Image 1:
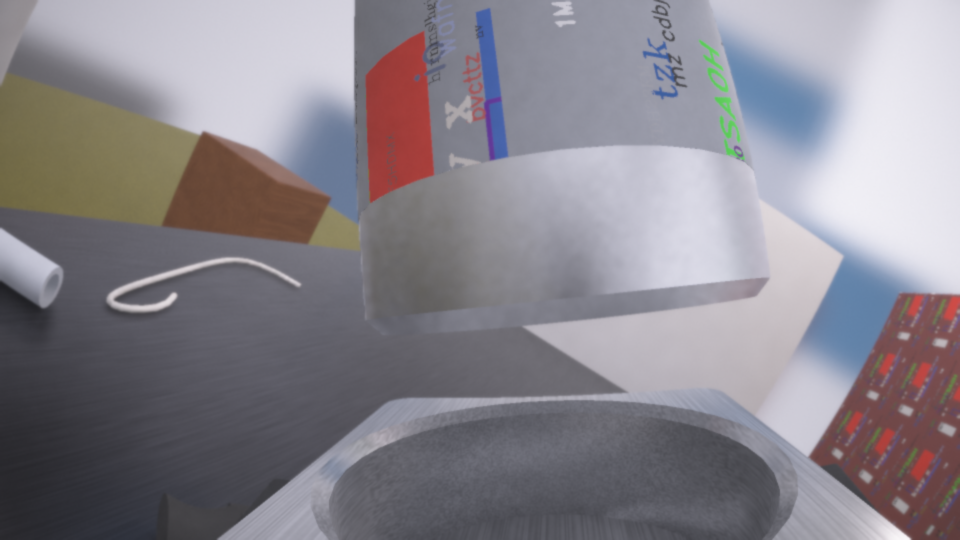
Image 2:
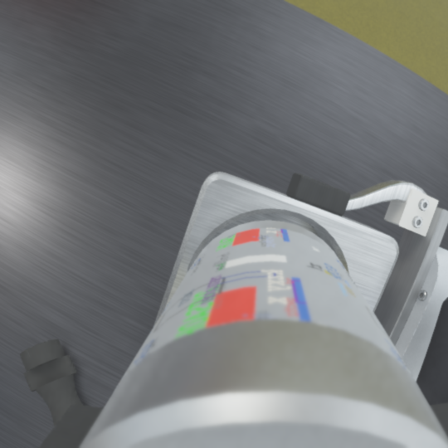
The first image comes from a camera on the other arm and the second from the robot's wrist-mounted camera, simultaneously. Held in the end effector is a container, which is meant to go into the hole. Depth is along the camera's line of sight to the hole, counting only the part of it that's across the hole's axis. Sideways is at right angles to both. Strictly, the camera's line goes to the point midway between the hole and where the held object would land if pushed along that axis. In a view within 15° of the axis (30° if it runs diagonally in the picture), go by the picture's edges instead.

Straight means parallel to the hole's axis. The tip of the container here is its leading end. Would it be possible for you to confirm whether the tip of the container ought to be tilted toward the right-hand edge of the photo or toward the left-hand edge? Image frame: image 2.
It ought to be tilted toward the left-hand edge.

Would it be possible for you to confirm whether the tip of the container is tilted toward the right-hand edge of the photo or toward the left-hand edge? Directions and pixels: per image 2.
It is tilted toward the right-hand edge.

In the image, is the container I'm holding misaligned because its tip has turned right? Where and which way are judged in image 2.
Yes

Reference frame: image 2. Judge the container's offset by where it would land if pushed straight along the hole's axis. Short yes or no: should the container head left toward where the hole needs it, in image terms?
No

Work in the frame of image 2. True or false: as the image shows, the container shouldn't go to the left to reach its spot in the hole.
True

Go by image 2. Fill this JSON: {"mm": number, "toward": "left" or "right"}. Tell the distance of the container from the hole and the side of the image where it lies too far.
{"mm": 1.5, "toward": "left"}

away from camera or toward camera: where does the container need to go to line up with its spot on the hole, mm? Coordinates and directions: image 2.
away from camera, 4.7 mm

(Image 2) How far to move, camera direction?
4.7 mm away from the camera.
